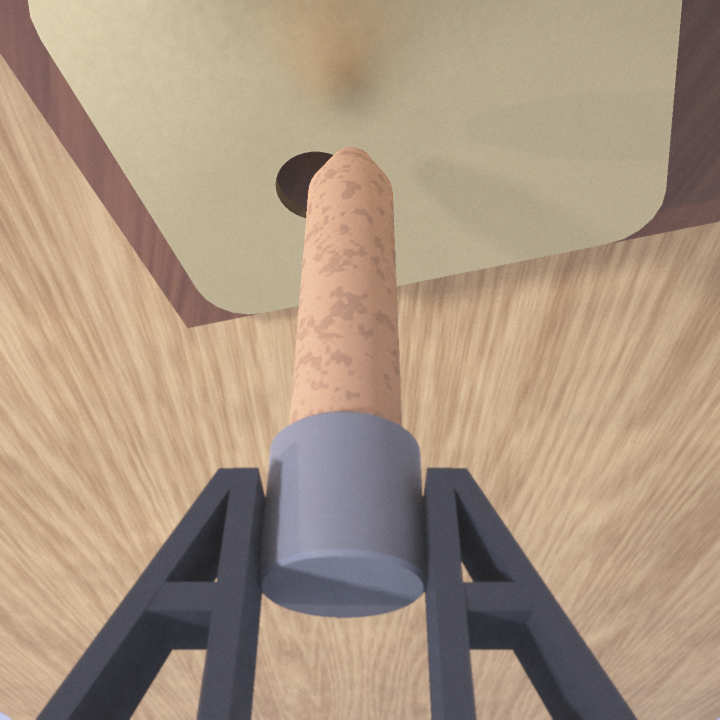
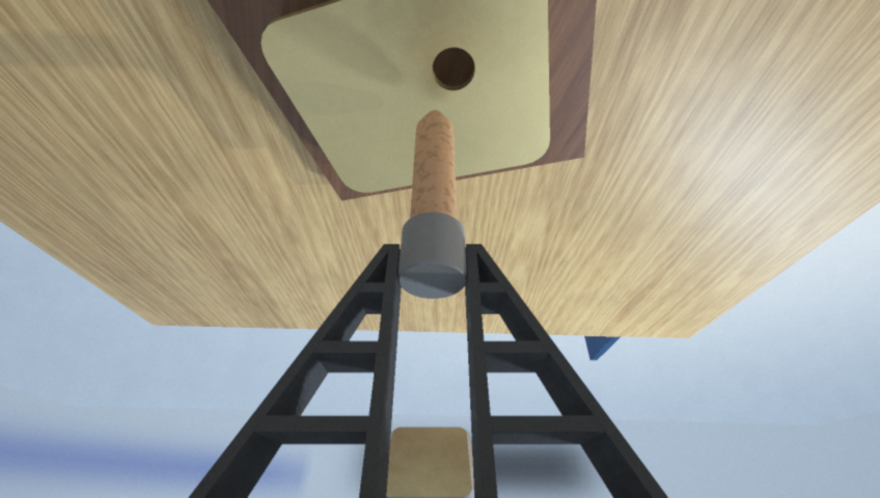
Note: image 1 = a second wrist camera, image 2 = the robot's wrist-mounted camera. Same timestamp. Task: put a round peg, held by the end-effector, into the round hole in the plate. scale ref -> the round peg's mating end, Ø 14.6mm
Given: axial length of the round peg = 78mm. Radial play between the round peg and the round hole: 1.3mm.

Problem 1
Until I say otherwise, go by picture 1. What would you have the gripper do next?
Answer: Shift the round peg 6.5 mm left and 14.0 mm away from the camera. Then slide it straight in.

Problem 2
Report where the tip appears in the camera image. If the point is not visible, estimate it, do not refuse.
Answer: (351,164)

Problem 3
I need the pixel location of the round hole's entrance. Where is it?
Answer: (317,187)

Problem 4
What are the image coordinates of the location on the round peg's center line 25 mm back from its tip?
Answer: (349,259)

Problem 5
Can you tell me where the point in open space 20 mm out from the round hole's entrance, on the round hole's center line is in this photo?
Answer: (315,252)

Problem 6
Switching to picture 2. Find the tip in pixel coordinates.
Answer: (434,118)

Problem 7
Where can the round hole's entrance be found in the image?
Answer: (453,70)

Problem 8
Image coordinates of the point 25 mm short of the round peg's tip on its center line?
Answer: (434,157)

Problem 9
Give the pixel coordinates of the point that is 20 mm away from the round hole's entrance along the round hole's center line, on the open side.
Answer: (453,97)

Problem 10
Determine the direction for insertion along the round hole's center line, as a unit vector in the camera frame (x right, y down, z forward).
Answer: [0.02, -0.80, 0.60]

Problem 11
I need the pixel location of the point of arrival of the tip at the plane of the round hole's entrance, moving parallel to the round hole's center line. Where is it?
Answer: (435,102)

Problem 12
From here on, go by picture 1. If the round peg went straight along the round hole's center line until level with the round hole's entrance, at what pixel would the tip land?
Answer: (350,127)

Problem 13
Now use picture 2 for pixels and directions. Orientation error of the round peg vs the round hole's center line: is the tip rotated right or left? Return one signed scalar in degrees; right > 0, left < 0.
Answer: -1
